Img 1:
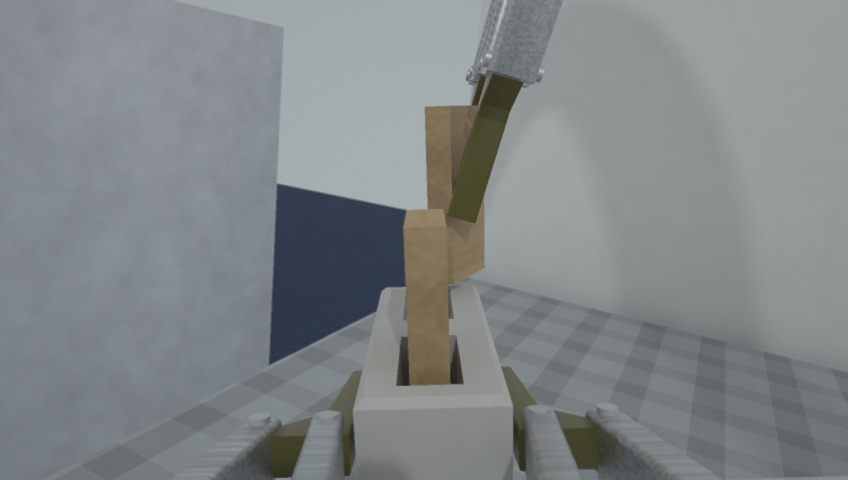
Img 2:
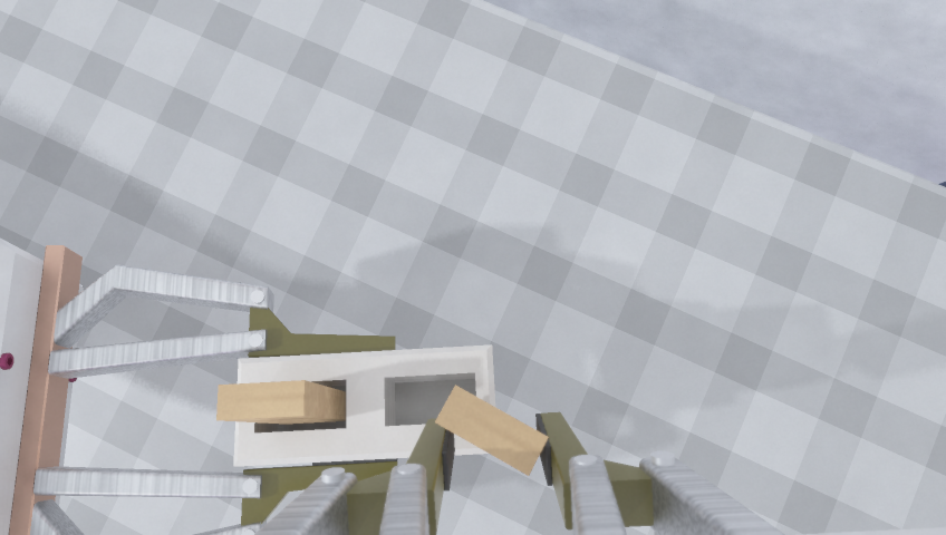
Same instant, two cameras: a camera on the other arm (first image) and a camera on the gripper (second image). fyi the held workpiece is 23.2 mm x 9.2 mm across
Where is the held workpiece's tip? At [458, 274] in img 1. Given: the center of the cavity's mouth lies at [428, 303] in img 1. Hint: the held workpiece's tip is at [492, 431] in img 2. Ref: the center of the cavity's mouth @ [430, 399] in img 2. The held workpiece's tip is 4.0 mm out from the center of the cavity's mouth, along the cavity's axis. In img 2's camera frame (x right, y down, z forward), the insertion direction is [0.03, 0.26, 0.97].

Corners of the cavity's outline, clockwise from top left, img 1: [405, 290], [449, 289], [454, 319], [402, 320]
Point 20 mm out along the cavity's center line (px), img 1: [426, 242]
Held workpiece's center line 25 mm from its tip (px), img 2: [492, 430]
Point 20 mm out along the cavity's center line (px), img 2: [423, 395]
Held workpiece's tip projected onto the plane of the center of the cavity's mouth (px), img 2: [492, 431]
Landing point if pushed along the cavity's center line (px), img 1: [458, 285]

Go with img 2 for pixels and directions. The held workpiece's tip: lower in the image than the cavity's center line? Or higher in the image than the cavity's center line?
Lower

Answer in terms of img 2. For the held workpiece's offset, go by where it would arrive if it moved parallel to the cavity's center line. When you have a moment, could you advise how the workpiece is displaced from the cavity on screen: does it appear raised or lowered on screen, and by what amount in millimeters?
Lowered, 9.8 mm

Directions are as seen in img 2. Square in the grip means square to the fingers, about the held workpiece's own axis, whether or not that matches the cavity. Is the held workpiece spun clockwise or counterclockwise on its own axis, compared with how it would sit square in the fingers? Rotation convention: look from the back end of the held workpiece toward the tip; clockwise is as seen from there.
Clockwise

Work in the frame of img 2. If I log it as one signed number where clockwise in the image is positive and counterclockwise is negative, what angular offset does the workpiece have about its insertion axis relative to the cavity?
32°

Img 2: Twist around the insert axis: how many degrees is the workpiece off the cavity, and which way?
32°, clockwise

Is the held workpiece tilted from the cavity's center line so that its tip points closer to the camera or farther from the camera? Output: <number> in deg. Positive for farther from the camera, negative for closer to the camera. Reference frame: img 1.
0
